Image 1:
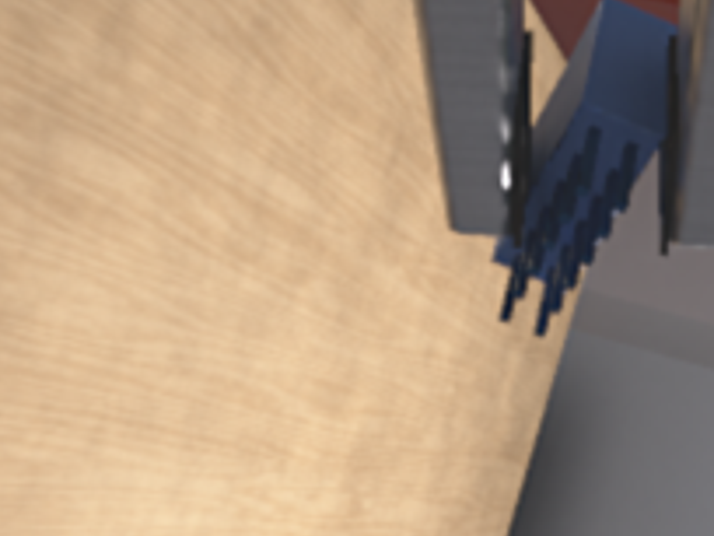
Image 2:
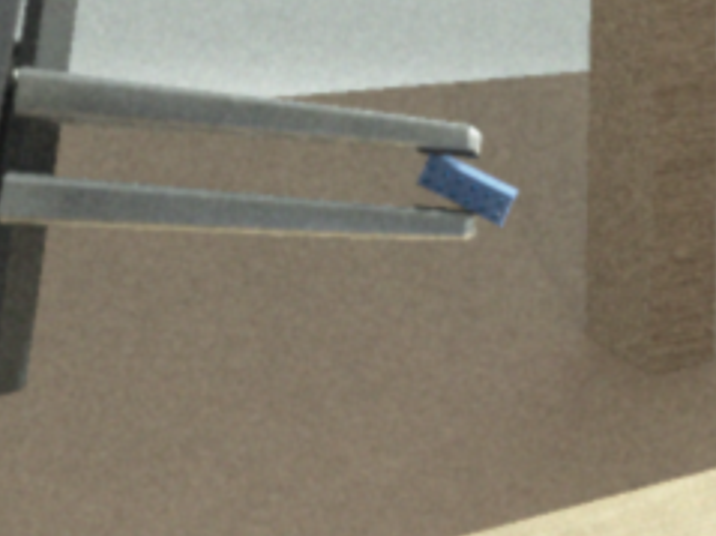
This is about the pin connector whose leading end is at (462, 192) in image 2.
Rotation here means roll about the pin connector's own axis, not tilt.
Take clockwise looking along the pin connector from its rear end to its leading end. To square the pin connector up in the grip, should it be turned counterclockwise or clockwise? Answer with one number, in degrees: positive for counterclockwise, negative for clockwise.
-22

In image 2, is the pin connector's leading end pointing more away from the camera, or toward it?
Toward

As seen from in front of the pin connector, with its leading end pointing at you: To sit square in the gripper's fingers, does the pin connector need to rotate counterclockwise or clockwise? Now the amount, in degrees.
Counterclockwise, 22°
